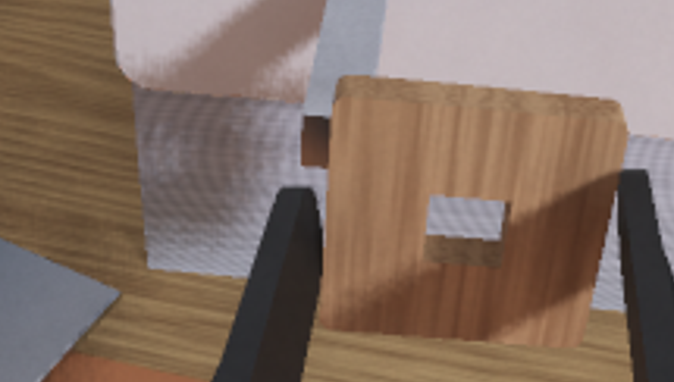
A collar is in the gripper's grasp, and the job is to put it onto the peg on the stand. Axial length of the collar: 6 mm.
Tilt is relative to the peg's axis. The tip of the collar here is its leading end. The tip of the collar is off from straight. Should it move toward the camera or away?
toward
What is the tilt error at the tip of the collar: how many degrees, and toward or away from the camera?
6.7° away from the camera
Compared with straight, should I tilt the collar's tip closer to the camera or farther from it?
Closer to the camera.
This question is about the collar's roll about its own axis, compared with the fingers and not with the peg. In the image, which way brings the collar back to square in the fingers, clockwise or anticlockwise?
anticlockwise
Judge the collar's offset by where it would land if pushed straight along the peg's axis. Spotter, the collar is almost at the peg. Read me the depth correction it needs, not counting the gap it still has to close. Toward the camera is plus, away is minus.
+2.8 mm
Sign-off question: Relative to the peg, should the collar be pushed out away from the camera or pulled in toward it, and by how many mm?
In toward the camera, 2.8 mm
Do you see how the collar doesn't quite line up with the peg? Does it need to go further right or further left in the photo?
It needs to go further left.
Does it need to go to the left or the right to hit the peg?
left
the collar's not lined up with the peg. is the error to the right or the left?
to the right
